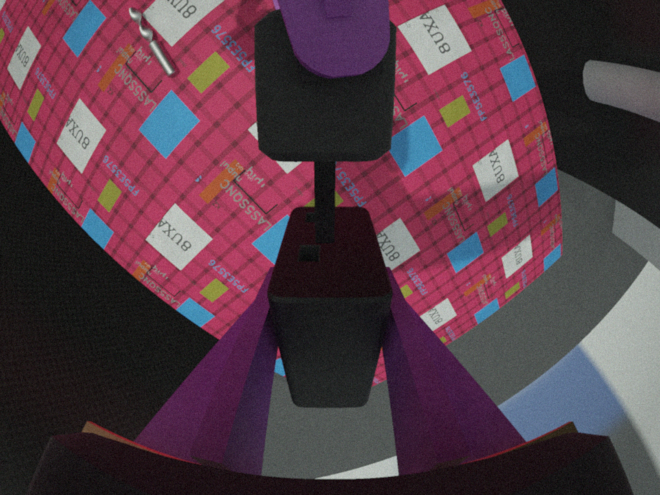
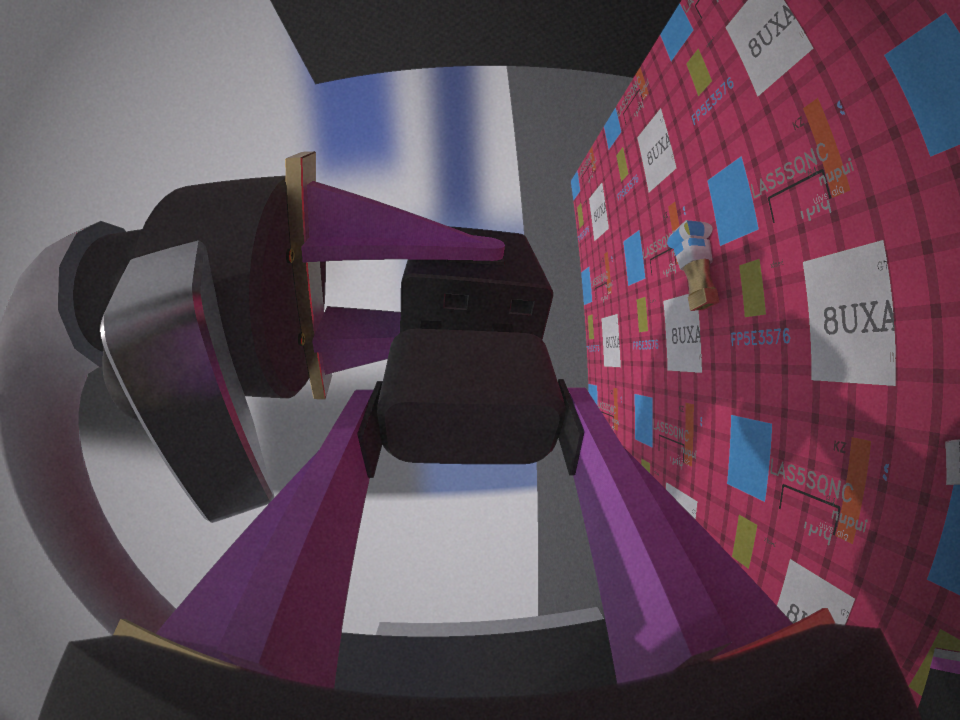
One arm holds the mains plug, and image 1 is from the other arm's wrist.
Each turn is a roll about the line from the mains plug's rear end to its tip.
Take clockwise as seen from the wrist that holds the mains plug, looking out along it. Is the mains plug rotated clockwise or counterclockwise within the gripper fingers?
clockwise
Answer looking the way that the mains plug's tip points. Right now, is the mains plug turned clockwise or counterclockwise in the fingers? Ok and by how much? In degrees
clockwise, 4°
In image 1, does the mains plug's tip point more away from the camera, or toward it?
away
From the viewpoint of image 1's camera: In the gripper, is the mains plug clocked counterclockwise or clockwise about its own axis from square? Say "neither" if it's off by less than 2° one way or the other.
clockwise
